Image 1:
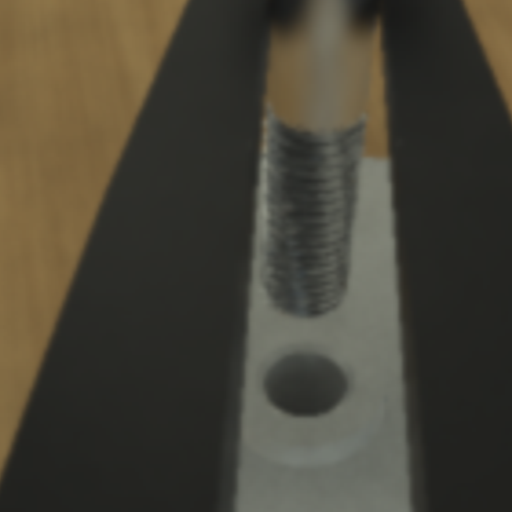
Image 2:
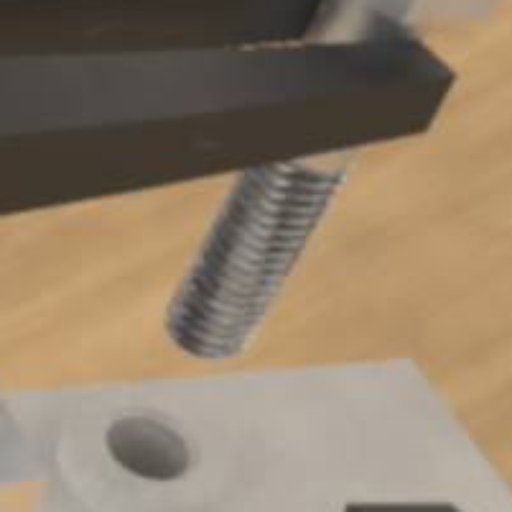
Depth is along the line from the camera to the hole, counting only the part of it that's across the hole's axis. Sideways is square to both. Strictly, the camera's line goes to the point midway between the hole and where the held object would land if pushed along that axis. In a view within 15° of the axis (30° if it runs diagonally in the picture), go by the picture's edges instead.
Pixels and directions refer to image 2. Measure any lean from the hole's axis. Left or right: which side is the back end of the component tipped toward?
Right
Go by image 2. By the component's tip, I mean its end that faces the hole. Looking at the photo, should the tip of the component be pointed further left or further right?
It should be pointed further right.
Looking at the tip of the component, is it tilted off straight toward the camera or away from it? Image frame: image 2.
Away
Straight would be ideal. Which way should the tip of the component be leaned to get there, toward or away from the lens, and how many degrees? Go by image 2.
Toward the lens, 2°
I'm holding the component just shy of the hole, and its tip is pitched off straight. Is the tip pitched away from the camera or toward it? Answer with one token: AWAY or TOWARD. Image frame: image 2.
AWAY
